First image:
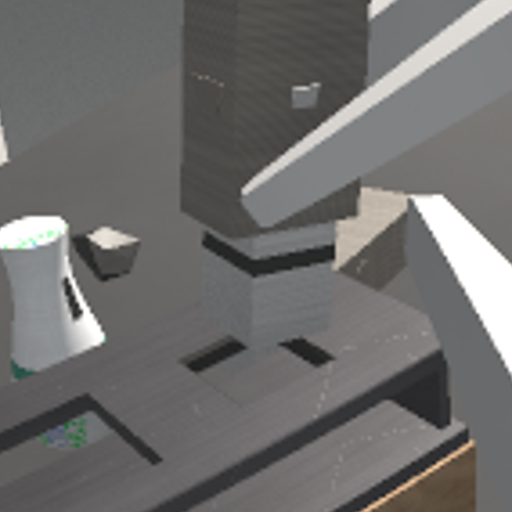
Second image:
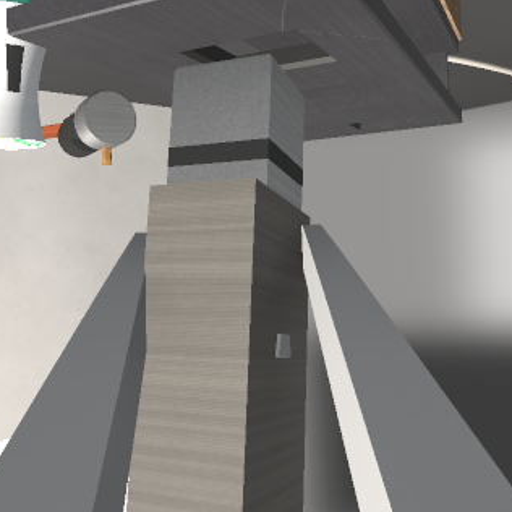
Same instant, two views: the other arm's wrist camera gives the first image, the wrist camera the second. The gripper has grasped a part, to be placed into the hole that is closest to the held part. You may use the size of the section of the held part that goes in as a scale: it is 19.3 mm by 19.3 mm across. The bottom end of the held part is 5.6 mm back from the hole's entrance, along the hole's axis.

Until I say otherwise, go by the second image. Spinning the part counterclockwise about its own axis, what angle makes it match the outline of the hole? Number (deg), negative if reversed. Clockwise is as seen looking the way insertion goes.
+3
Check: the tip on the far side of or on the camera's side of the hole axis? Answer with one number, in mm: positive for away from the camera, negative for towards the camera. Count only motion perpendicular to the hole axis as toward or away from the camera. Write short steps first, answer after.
The second image: tip at [242, 81], hole at [261, 56]
The first image: tip at [264, 324], hole at [255, 359]
Let g be the gap along the axis, d the offset away from the second image's camera, and s the offset to the right in the second image
s ≈ -4.0 mm
In the second image it looks 4.3 mm out along the axis: 0.96 g + 0.28 d = 4.3
In the first image it looks 3.0 mm across the axis (right is positive): -0.99 d + 0.12 s = 3.0
Solving: g = 5.5 mm, d = -3.5 mm
Answer: -3.5
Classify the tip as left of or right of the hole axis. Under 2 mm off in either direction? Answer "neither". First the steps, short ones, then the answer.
Tip at [242, 81], hole at [261, 56]
Gap along the axis ≈ 5.6 mm
Pushed straight in, it lands at [241, 52]
Its miss has a component of 20.2 px left
Scale that way ≈ 5.07 px/mm
Offset = 20.2 / 5.07 = 4.0 mm
Answer: Left
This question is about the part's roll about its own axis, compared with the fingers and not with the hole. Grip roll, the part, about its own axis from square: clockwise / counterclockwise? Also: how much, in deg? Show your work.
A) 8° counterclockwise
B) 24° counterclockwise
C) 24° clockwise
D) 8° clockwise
Across its tip, its midline runs from [200, 87] to [287, 75]
Square in the fingers, that would run from [195, 79] to [289, 83]
So it's rolled about 24° counterclockwise
Answer: B
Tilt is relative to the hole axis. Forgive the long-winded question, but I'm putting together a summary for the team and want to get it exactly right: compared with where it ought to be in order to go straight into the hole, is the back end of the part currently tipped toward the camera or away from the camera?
Toward
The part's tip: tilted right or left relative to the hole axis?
Right
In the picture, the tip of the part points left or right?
right
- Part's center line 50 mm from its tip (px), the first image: [274, 87]
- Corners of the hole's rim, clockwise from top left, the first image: [183, 360], [266, 320], [329, 358], [243, 403]
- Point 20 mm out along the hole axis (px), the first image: [243, 275]
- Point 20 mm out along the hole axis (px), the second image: [265, 156]
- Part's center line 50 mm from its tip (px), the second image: [230, 342]
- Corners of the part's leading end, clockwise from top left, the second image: [178, 67], [270, 53], [301, 93], [219, 104]
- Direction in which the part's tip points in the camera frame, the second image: [0.04, -0.98, 0.18]
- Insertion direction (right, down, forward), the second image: [-0.04, -1.00, 0.01]
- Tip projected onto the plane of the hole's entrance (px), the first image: [267, 346]
